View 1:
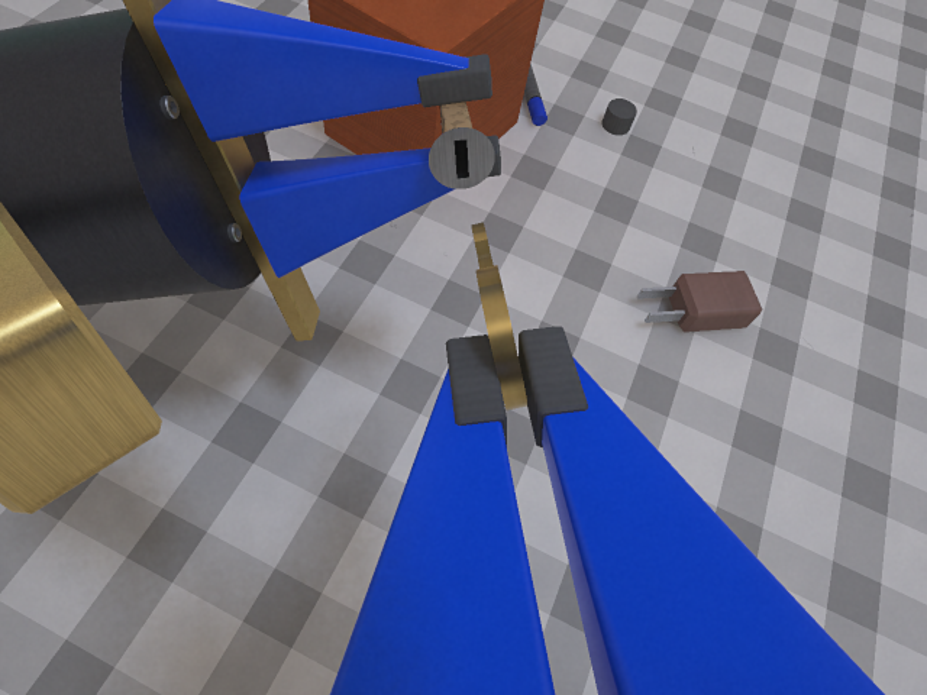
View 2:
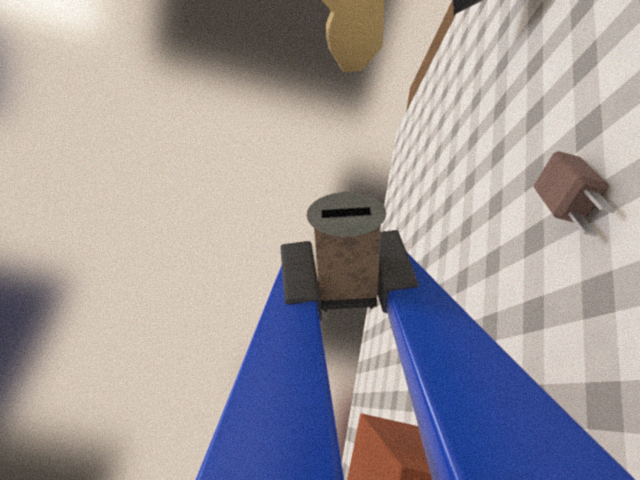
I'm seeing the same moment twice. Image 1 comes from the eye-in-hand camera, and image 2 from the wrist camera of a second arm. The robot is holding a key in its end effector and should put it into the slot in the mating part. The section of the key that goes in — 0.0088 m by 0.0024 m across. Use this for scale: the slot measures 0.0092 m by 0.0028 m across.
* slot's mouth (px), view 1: [461, 159]
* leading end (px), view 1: [478, 229]
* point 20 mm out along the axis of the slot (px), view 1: [472, 209]
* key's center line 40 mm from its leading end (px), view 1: [512, 386]
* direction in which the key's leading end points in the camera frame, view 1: [-0.11, -0.71, 0.69]
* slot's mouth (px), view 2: [346, 212]
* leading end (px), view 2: [351, 69]
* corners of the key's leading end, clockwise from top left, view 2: [340, 68], [357, 66], [361, 70], [344, 72]
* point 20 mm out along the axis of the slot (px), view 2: [344, 105]
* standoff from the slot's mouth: 25 mm
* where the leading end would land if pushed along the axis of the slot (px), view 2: [352, 210]
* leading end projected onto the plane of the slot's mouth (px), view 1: [464, 164]
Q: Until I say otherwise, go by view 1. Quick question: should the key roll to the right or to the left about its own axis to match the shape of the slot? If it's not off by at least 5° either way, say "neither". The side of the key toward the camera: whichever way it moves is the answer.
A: right
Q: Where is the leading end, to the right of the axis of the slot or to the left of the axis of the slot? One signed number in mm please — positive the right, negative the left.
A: 0
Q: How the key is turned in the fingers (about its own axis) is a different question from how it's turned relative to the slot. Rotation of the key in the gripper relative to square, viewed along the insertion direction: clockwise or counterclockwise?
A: Counterclockwise
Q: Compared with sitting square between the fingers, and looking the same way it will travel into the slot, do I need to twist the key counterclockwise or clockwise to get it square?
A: clockwise
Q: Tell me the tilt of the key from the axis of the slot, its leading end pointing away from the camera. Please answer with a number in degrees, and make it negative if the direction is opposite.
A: 0
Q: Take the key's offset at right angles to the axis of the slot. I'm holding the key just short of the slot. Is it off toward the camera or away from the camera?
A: It's off away from the camera.
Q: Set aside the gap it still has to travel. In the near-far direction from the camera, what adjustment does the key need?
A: Move it nearer the camera.
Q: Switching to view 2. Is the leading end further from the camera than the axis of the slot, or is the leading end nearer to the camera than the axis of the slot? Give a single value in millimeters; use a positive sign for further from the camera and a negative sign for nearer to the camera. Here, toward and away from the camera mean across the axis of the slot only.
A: 1
